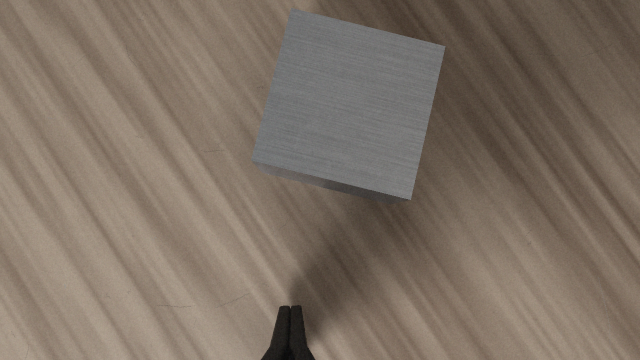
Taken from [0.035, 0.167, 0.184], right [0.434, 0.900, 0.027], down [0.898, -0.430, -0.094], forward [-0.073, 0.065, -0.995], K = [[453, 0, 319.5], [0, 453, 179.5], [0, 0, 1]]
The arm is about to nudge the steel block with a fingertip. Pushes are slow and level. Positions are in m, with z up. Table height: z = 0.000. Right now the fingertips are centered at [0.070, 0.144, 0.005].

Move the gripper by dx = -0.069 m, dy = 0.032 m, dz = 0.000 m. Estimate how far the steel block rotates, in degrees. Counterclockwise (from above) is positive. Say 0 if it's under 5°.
-32

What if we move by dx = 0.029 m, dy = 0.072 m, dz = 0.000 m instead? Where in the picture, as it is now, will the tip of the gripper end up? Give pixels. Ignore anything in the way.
[491, 318]

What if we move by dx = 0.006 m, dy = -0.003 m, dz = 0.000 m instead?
[290, 350]
